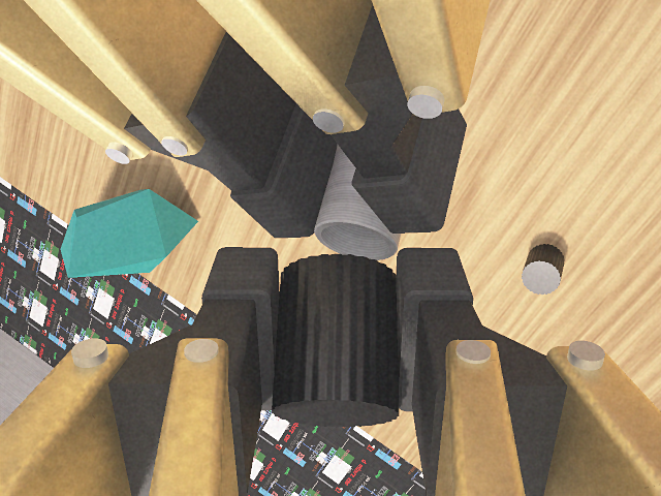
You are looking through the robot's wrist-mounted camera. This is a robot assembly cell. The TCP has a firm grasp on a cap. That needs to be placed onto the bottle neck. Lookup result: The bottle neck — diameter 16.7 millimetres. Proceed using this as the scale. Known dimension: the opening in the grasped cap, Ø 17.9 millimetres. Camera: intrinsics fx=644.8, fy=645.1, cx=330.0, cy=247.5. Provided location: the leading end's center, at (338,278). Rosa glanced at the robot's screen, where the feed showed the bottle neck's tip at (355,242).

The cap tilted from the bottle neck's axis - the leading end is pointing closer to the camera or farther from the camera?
Farther
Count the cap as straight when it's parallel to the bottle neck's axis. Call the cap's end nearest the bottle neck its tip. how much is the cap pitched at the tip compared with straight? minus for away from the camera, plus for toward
-4°
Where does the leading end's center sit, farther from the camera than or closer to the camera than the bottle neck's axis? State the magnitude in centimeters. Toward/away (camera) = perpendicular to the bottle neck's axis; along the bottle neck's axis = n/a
0.10 cm closer
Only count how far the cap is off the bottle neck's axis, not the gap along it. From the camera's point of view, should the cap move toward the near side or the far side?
Toward the far side.
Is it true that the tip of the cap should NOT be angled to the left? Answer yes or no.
yes
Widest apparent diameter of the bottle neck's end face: 85 px
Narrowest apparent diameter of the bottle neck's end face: 34 px
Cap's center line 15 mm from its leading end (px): (336,356)
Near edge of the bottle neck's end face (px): (360,224)
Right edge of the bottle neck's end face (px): (396,253)
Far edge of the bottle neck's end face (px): (350,257)
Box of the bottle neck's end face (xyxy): [314, 221, 397, 261]
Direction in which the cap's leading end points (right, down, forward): [0.03, -0.90, 0.44]
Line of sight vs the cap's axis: 66 degrees
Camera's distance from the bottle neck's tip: 12.6 cm
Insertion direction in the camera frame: [0.24, -0.89, 0.39]
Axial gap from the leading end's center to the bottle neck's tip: 0.86 cm
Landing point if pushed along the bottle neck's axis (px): (349,238)
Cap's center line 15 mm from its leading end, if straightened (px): (318,354)
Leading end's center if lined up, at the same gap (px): (344,282)
